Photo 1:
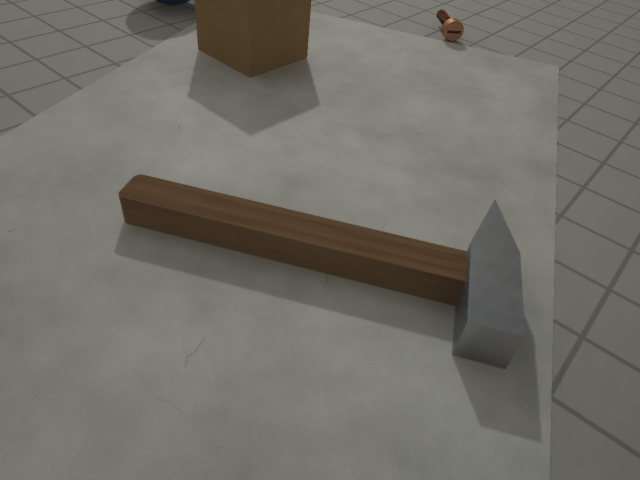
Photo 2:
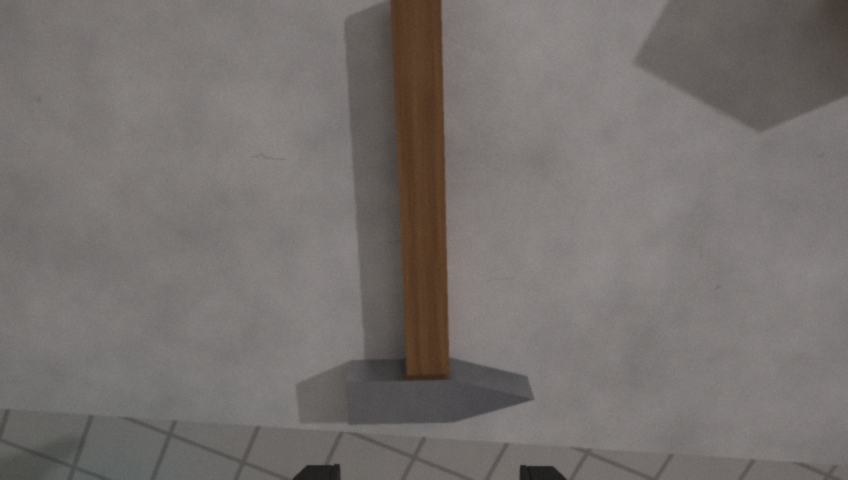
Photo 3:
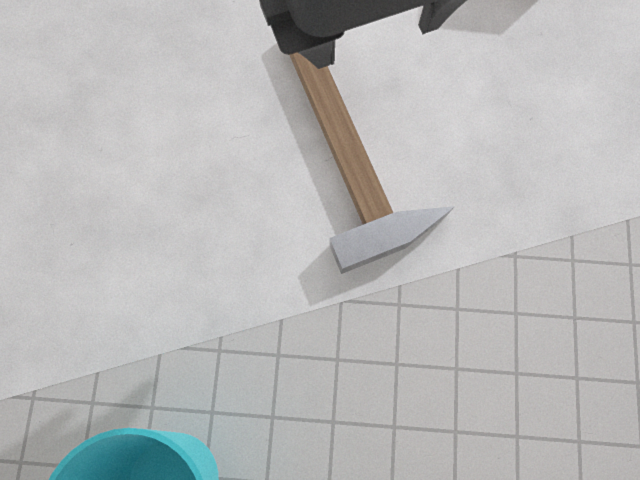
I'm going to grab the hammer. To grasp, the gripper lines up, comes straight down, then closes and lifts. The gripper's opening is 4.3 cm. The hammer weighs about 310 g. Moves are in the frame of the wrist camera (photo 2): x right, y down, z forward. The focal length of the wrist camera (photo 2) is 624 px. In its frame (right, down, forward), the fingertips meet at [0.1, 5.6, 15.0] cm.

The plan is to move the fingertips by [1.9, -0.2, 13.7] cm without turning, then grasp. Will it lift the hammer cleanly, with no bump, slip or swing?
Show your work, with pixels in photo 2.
Open fingertips: [421, 358] and [515, 358]
Their height above the table: 2.2 cm
Way in: clear.
Between the pads: nothing. They close 0.5 cm short of it.
Answer: No.

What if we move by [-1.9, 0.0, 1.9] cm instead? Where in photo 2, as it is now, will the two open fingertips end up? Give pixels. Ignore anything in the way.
[278, 447] and [436, 448]

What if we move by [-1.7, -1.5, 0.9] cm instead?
[277, 400] and [445, 401]
